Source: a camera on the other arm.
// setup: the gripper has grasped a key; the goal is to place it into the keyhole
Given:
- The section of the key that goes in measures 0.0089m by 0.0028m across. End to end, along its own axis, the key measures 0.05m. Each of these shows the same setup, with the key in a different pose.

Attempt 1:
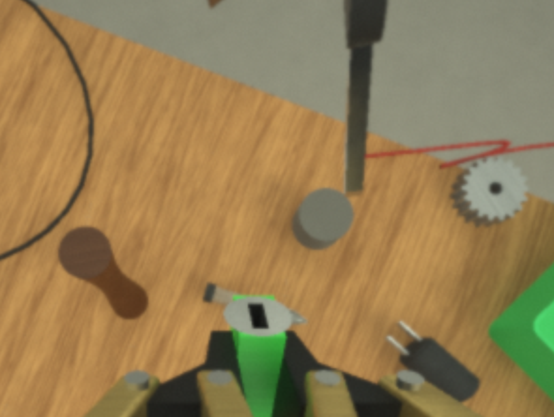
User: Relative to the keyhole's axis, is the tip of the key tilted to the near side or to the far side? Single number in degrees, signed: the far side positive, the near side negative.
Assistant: +14.3
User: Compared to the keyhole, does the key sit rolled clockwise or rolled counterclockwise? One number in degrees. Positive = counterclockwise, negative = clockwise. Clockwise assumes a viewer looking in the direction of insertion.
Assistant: -13.3
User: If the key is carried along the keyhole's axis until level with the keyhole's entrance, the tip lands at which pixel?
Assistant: (321, 318)

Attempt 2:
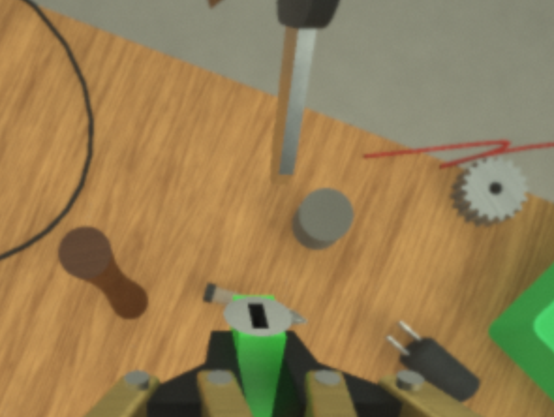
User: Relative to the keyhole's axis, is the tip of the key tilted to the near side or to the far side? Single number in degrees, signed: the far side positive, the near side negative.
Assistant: +0.6
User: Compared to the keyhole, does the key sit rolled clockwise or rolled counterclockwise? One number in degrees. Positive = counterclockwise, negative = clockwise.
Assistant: +2.5
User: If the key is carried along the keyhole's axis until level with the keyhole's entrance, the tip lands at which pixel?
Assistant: (263, 293)

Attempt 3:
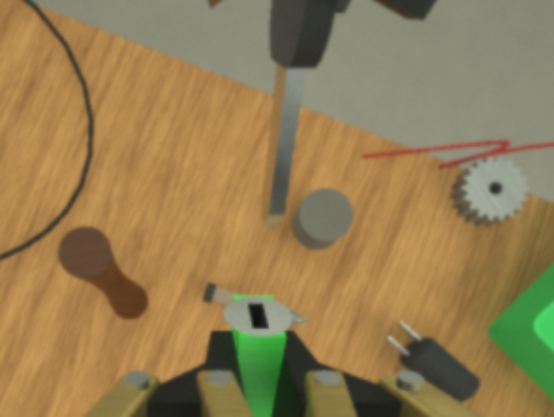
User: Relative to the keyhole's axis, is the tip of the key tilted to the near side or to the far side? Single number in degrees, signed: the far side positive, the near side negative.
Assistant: 0.0
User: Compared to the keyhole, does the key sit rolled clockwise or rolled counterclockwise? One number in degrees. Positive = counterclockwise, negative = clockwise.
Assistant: 0.0
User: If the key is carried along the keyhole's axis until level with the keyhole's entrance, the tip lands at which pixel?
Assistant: (257, 315)

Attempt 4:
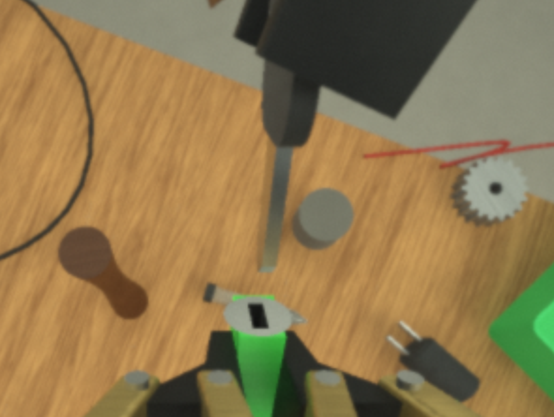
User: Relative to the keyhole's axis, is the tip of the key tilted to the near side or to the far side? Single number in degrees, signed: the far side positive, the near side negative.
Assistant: +0.1
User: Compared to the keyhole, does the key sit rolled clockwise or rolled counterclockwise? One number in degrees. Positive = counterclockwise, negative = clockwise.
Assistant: 0.0
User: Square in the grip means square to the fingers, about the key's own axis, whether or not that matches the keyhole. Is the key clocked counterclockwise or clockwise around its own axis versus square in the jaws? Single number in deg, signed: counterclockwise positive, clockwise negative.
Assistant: 0.0
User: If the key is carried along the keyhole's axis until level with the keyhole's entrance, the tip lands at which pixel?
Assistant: (257, 315)

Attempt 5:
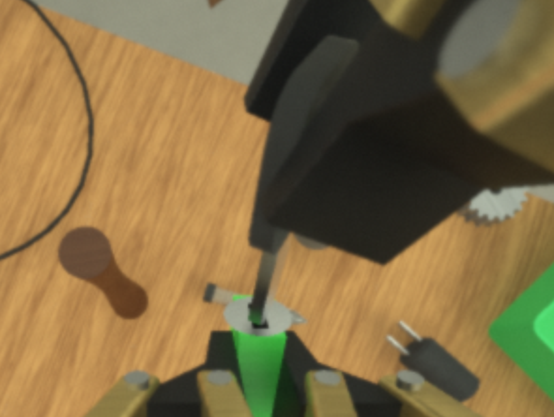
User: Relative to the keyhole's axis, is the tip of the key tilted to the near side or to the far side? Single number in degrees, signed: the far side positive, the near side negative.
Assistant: +14.7
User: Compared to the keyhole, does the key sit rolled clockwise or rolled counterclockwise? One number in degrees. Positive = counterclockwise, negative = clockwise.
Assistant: -28.7
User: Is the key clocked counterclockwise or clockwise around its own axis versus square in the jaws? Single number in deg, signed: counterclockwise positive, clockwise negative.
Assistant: -28.7
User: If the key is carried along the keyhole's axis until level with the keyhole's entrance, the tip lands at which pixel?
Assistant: (259, 319)

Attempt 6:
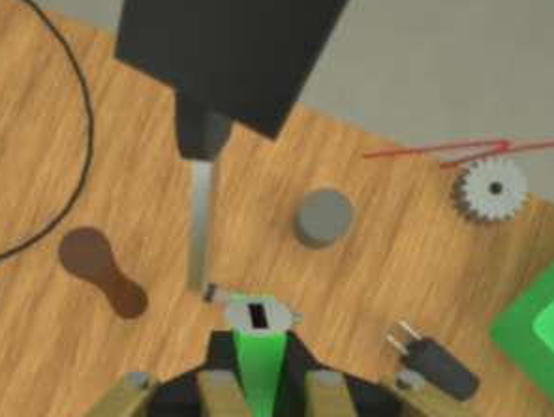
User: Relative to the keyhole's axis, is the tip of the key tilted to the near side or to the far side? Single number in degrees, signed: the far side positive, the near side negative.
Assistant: -0.3
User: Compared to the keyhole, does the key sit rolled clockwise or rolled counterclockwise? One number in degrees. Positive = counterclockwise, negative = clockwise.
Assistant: -14.9
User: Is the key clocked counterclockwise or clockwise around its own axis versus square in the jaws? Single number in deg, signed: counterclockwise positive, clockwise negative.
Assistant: 0.0
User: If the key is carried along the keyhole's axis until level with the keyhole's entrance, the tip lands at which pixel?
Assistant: (197, 340)

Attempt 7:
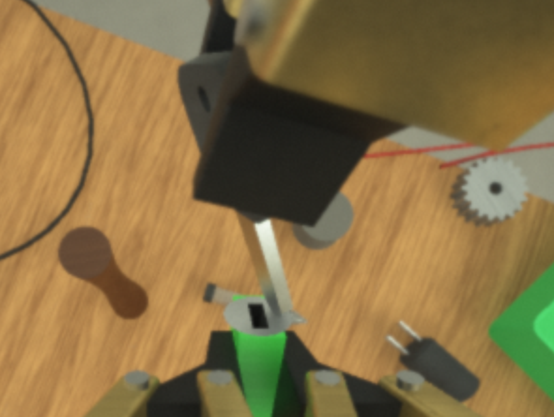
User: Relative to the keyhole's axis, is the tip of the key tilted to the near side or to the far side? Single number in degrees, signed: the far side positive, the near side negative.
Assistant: +6.1
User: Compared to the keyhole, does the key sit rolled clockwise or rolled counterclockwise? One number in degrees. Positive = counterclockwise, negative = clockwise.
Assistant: +19.2
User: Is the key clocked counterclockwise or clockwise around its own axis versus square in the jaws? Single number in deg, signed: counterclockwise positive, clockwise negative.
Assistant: +22.8
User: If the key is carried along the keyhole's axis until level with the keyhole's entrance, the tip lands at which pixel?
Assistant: (279, 314)

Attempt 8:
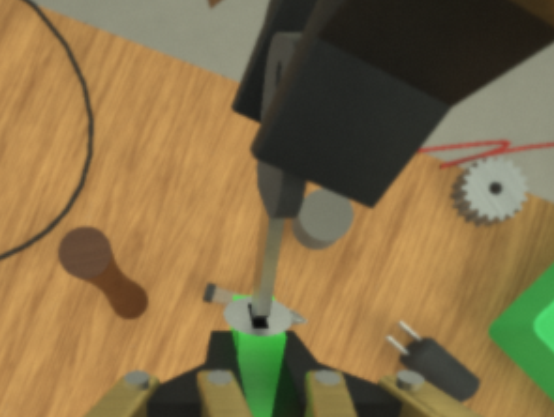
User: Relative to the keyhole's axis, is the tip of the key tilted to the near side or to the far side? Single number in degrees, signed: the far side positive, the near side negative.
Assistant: +0.1
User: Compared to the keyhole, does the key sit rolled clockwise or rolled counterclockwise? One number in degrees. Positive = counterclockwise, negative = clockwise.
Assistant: 0.0
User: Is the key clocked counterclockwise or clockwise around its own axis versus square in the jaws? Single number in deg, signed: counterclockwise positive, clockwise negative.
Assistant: 0.0
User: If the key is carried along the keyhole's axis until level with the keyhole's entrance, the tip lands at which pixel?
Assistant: (258, 315)
